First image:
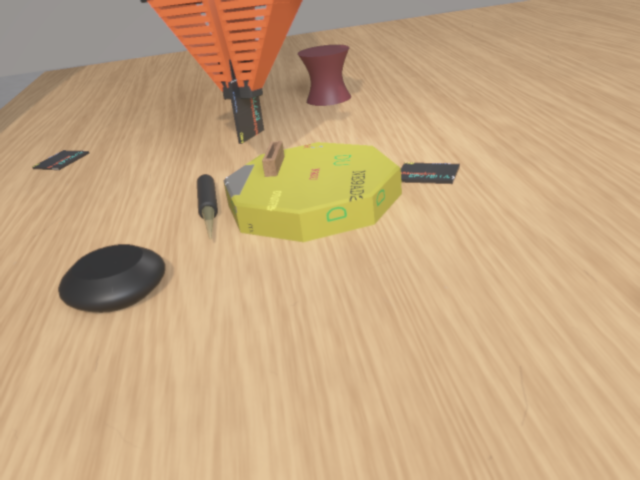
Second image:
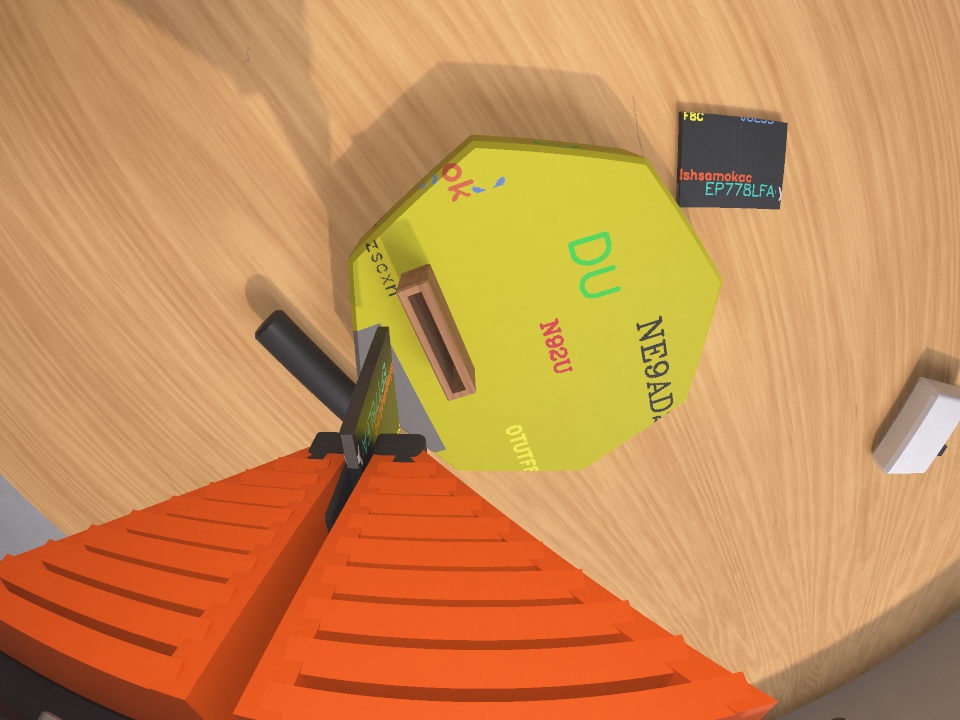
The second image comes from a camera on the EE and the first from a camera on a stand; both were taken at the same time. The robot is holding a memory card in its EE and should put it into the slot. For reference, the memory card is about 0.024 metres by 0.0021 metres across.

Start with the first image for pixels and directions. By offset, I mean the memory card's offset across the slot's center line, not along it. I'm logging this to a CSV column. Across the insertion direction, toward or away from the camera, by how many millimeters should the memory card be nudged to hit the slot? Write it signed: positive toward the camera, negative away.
2.5

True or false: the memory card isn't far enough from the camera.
False

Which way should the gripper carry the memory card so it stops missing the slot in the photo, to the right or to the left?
It should carry it to the right.

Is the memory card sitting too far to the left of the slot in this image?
Yes

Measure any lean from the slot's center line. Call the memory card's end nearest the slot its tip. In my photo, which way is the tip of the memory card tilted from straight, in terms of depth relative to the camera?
Toward the camera
